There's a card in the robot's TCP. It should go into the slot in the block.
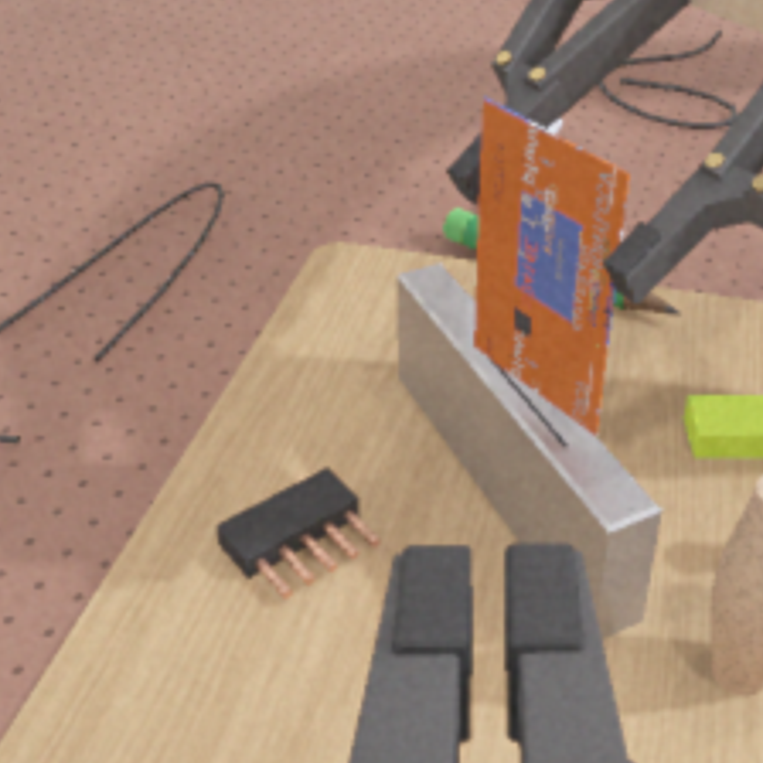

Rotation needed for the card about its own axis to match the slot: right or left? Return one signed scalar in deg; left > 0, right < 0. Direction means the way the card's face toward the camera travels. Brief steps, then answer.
Across its tip, its midline runs from (477, 349) to (592, 433)
Matched to the slot, that would run from (492, 343) to (577, 440)
So it's rolled about 13° right
Answer: 13
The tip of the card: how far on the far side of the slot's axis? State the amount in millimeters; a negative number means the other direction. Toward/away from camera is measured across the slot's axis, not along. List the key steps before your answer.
Tip at (532, 389), slot at (520, 392)
Gap along the axis ≈ 6.2 mm
Pushed straight in, it lands at (531, 404)
Its miss has a component of 11.2 px to the near side
Scale that way ≈ 2.11 px/mm
Offset = 11.2 / 2.11 = 5.3 mm
Answer: -5.3
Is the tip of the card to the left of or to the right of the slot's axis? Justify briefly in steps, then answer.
Tip at (532, 389), slot at (520, 392)
Gap along the axis ≈ 6.2 mm
Pushed straight in, it lands at (531, 404)
Its miss has a component of 11.8 px right
Scale that way ≈ 3.24 px/mm
Offset = 11.8 / 3.24 = 3.6 mm
Answer: Right
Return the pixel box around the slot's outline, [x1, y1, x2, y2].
[477, 344, 568, 446]
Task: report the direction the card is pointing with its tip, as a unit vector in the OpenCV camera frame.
[-0.06, 0.82, 0.56]
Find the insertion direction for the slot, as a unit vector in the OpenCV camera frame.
[-0.06, 0.82, 0.56]
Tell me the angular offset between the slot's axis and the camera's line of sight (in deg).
50
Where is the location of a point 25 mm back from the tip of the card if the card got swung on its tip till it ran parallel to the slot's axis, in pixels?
(537, 323)
